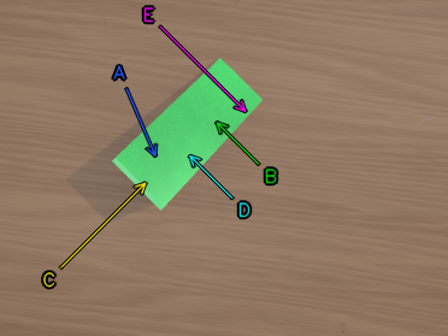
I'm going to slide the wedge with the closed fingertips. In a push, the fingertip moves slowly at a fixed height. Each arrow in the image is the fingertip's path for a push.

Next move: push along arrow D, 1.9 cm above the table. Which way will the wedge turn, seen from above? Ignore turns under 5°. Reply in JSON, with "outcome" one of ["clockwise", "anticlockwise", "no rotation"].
{"outcome": "no rotation"}
